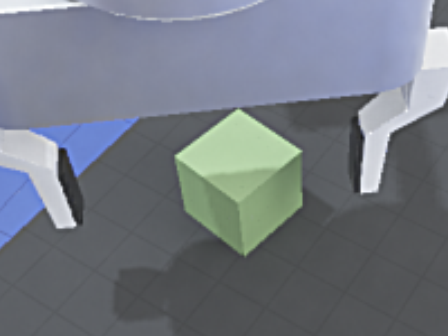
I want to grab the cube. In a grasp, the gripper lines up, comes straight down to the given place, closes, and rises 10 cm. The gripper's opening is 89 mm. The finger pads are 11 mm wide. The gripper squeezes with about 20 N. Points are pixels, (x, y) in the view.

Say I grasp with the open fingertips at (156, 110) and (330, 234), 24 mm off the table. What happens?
It's held firmly, and lifts cleanly.
